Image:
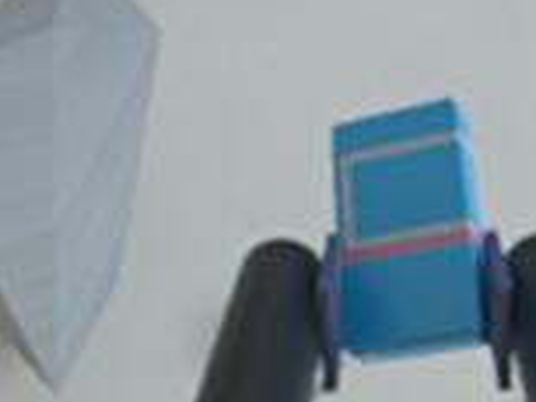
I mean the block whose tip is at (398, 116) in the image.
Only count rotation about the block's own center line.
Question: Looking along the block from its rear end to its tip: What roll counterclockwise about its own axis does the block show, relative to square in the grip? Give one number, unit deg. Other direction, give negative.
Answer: +18

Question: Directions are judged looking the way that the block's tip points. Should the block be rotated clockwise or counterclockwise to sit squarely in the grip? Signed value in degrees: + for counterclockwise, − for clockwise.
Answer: -18
